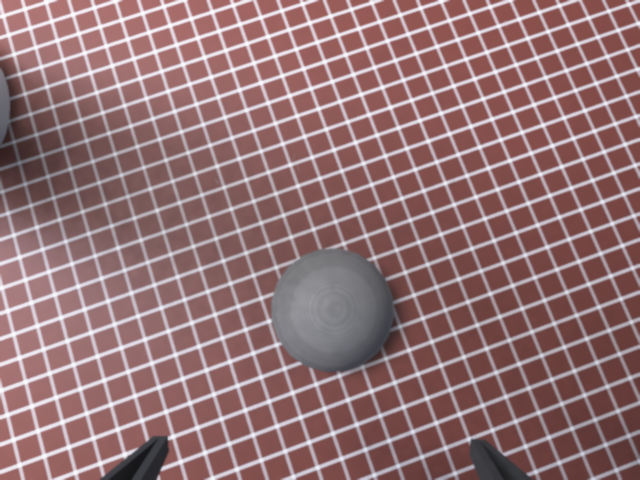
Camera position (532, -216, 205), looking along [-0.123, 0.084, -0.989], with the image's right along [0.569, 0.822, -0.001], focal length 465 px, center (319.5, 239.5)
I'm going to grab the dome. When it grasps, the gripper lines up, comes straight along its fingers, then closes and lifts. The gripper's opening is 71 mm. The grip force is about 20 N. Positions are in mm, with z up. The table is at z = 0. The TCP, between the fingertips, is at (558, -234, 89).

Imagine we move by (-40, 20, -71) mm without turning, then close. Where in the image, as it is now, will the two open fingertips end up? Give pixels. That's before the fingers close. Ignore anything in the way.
(217, 277) and (393, 279)

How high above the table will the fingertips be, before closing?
18 mm

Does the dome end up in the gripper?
No.

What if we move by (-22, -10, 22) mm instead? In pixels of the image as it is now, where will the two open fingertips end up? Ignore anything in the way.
(31, 408) and (398, 411)
